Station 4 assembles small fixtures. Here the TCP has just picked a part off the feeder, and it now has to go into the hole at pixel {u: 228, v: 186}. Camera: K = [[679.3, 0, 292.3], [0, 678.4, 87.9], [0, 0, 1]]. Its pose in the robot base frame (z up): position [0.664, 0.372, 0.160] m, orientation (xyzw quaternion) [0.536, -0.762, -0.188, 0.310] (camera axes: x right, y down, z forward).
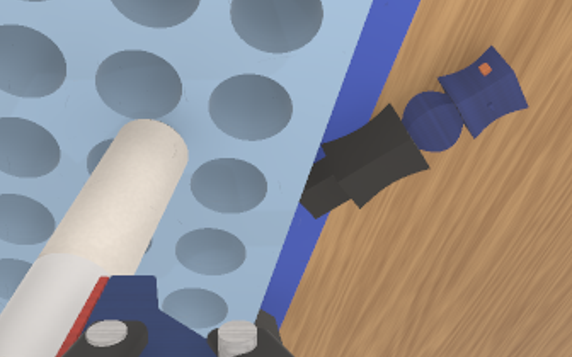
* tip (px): [154, 146]
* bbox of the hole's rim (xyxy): [190, 158, 267, 213]
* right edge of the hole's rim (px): [266, 192]
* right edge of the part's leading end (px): [186, 155]
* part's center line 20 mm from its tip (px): [114, 217]
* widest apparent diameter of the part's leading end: 67 px
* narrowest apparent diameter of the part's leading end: 48 px
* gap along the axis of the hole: 5 mm
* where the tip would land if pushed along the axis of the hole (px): [158, 130]
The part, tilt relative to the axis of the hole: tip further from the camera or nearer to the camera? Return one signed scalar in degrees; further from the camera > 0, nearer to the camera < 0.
1
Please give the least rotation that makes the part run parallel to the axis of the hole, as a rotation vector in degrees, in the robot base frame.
[9, -5, 0]
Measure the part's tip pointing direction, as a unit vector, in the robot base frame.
[-0.22, -0.39, -0.89]
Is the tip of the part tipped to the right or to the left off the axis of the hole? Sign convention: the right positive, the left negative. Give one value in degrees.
10
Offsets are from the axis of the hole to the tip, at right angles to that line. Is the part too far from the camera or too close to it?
Too close to the camera, by 12 mm.
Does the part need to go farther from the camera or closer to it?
Farther from the camera, by 12 mm.
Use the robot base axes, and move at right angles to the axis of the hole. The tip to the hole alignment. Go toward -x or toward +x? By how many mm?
18 mm -x
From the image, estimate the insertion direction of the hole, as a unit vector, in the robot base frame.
[-0.14, -0.25, -0.96]
